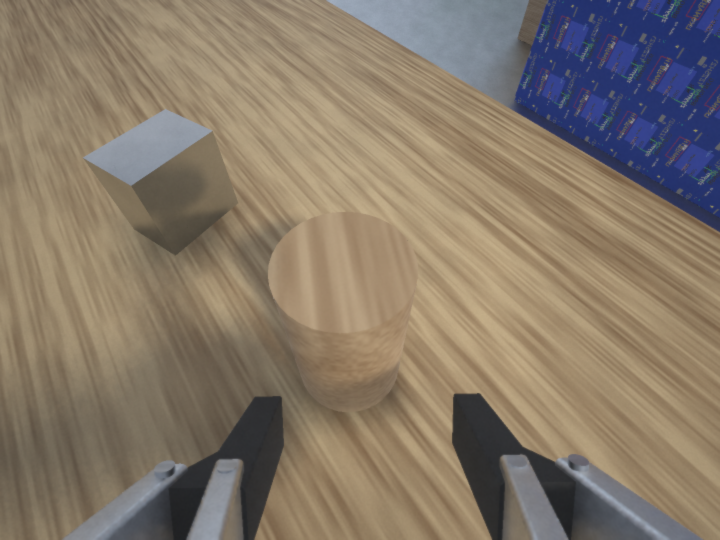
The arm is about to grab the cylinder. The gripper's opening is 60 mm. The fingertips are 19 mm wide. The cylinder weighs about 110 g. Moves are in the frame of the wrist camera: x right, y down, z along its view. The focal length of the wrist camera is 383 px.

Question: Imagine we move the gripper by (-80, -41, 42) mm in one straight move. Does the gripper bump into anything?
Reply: Yes.

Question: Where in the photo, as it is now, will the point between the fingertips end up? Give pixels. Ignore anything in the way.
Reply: (194, 296)

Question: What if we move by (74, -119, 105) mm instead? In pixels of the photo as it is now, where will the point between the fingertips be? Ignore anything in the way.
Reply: (483, 165)
